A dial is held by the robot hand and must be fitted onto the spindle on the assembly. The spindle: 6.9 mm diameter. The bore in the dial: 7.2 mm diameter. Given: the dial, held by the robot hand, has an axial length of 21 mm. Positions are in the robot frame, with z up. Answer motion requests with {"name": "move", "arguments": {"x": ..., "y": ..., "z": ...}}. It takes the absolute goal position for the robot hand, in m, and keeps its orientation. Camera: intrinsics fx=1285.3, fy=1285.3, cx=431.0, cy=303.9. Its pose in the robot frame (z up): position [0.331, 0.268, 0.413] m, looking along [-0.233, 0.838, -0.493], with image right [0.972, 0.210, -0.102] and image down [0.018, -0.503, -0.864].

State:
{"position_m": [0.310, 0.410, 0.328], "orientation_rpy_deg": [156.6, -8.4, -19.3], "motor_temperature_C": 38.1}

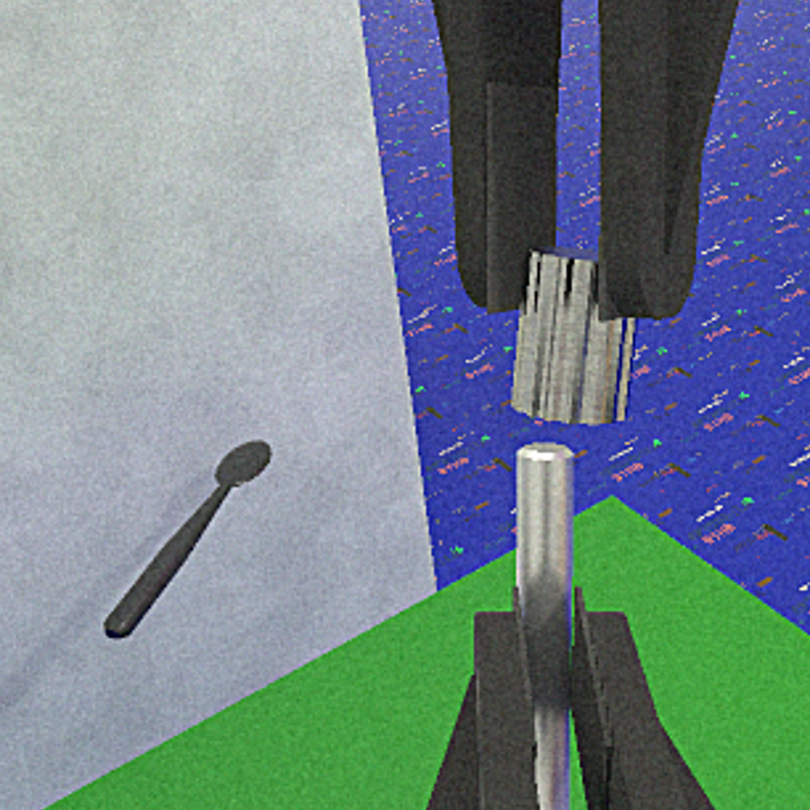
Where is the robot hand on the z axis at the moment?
0.328
